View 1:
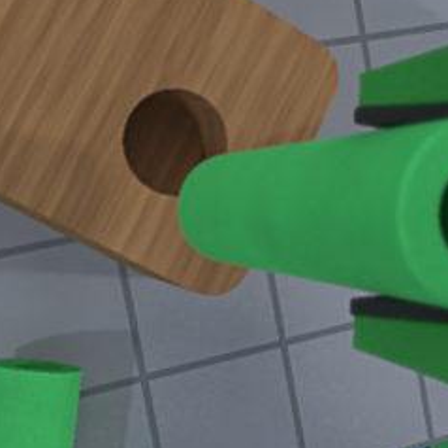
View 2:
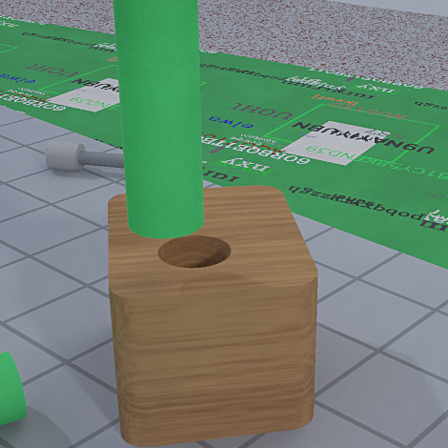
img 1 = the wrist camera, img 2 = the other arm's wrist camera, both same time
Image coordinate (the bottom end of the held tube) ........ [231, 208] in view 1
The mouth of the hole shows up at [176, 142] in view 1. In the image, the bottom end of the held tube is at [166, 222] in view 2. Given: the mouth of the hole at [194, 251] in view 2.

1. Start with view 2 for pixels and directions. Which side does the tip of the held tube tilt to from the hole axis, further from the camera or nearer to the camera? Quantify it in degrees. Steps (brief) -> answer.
If it were straight, the held tube would be seen about 65° from end-on
It's seen about 65° from end-on
Its back end leans 65 - 65 = 0°
Answer: 0 deg
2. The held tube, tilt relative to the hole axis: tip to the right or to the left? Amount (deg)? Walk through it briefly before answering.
Tip at [166, 222]
50 mm back along its center line: [158, 51]
If it were straight, that would be at [158, 51]
The difference has a component of 0.0 px to the right
At about 3.83 px/mm, that's 0.0 / 3.83 = 0.0 mm
Its back end leans asin(0.0 / 50) = 0° that way
Answer: 0 deg
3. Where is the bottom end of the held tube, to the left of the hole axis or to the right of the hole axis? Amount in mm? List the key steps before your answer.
Tip at [166, 222], hole at [194, 251]
Gap along the axis ≈ 16.4 mm
Pushed straight in, it lands at [168, 272]
Its miss has a component of 26.9 px to the left
Scale that way ≈ 3.34 px/mm
Offset = 26.9 / 3.34 = 8.1 mm
Answer: left, 8.1 mm
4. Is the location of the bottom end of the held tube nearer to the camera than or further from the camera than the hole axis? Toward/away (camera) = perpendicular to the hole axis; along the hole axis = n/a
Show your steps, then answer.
View 2: tip at [166, 222], hole at [194, 251]
View 1: tip at [231, 208], hole at [176, 142]
Let g be the gap along the axis, d the offset away from view 2's camera, and s the offset to the right in view 2
s ≈ -8.1 mm
In view 2 it looks 8.6 mm out along the axis: 0.89 g + 0.45 d + 0.01 s = 8.6
In view 1 it looks 7.5 mm out along the axis: 0.24 g - 0.69 d + 0.69 s = 7.5
Solving: g = 16.5 mm, d = -13.2 mm
Answer: nearer
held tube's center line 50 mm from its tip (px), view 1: [321, 210]
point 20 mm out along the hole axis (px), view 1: [200, 136]
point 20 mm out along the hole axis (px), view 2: [192, 192]
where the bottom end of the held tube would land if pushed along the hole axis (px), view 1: [209, 208]
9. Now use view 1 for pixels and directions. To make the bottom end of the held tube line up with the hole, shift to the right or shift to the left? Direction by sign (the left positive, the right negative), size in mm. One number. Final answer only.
+7.2
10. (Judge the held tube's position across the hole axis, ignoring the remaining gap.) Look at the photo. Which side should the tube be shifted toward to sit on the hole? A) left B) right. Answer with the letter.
A
